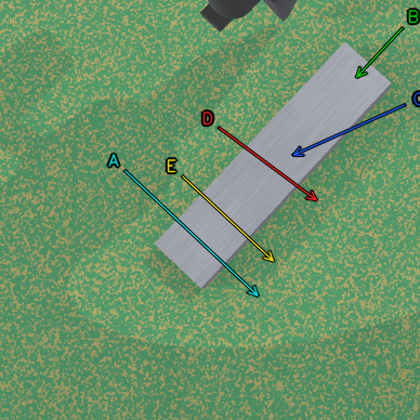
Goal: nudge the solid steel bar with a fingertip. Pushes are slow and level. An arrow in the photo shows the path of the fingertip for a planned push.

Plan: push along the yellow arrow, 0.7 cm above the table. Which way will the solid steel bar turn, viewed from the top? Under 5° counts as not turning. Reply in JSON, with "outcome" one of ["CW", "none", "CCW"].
{"outcome": "CCW"}
